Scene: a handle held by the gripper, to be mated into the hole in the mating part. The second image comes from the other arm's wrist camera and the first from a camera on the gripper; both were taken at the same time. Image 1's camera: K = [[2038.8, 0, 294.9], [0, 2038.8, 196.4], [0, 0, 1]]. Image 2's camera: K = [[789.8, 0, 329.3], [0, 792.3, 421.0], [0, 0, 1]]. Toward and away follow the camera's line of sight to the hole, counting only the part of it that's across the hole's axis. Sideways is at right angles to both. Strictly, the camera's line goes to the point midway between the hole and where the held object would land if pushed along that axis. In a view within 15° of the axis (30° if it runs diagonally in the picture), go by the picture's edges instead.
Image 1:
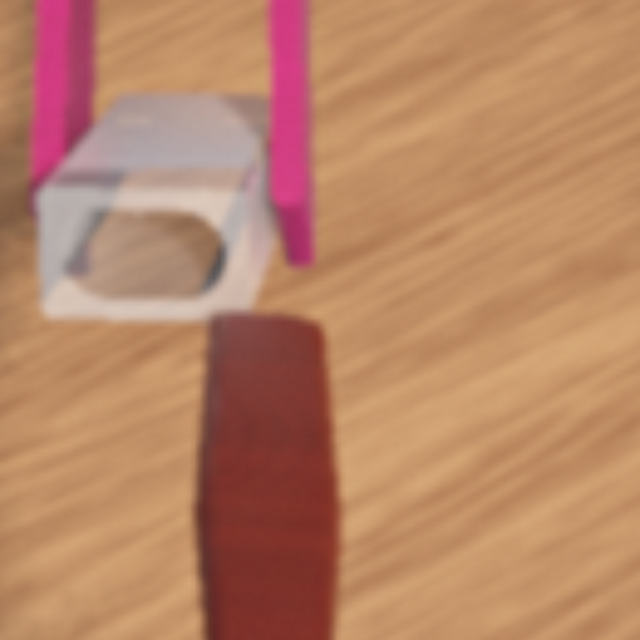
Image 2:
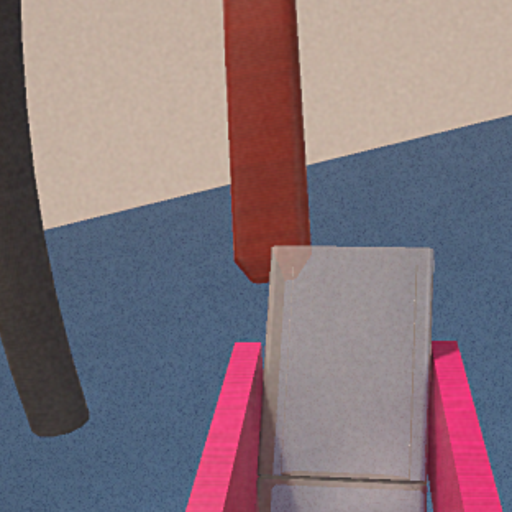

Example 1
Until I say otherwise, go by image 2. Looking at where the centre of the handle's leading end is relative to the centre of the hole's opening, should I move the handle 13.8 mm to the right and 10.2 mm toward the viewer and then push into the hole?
Not yet. Tilt the handle's tail end 7 deg to the right, pivoting on its leading end. Twist it 6 deg anticlockwise, as seen from its tail end. Then make that move, and guide it straight in.
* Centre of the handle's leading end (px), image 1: (266, 324)
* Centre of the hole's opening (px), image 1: (143, 255)
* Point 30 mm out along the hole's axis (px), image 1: (96, 336)
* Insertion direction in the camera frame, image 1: [0.10, -0.26, 0.96]
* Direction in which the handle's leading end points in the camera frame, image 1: [-0.02, -0.25, 0.97]
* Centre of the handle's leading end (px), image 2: (273, 278)
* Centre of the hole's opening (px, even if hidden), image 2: (355, 266)
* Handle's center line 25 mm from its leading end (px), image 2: (266, 148)
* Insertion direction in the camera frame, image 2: [-0.05, 0.98, -0.17]
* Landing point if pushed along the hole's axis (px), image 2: (273, 282)
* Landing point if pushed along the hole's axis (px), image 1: (267, 323)

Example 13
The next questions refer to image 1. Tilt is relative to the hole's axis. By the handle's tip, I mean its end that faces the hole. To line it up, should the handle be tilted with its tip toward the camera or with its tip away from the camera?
Tilt it 3° with its tip toward the camera.

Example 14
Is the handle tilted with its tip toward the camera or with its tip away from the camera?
It's tilted 3° with its tip away from the camera.

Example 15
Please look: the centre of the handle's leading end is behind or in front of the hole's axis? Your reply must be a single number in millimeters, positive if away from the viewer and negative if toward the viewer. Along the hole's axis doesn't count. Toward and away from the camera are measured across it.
+1.4

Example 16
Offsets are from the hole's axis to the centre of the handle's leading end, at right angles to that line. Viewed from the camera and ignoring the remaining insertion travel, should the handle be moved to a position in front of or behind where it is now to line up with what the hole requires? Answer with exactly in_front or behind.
in_front
